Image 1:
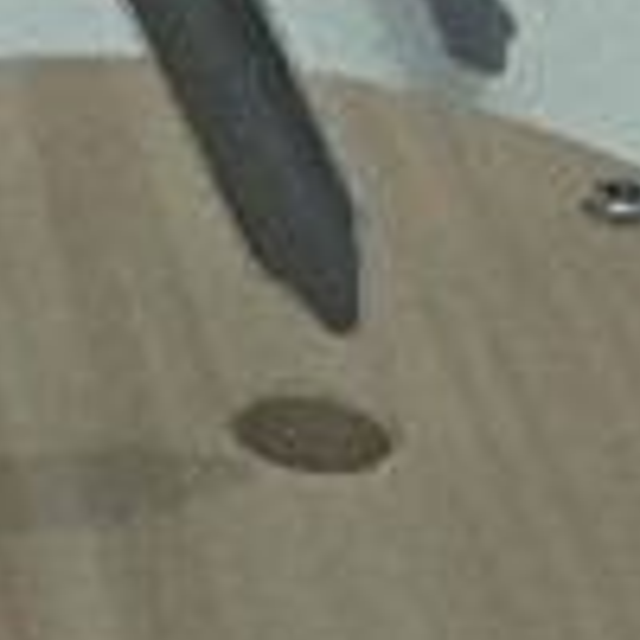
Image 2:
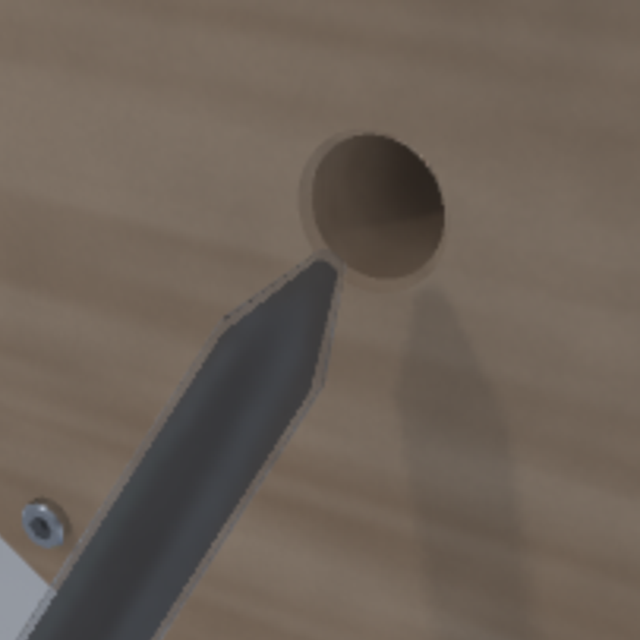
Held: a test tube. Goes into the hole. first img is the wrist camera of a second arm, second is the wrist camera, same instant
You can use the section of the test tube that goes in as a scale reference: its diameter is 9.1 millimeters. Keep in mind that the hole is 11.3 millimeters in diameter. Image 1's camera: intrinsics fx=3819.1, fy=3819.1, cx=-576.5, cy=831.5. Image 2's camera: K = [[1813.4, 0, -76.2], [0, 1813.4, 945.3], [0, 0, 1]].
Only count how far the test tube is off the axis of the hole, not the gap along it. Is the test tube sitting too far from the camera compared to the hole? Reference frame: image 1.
No
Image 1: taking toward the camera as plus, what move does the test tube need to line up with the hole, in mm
-1 mm
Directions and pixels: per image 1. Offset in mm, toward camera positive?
1 mm
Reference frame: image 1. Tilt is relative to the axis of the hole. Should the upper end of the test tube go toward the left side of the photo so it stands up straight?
No
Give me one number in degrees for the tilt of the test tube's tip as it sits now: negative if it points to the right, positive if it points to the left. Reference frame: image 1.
-32°
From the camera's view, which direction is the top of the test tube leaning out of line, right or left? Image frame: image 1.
Left
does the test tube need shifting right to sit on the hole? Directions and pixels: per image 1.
no
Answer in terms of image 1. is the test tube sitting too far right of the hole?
yes
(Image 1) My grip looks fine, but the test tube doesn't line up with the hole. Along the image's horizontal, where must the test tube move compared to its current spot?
To the left of it.
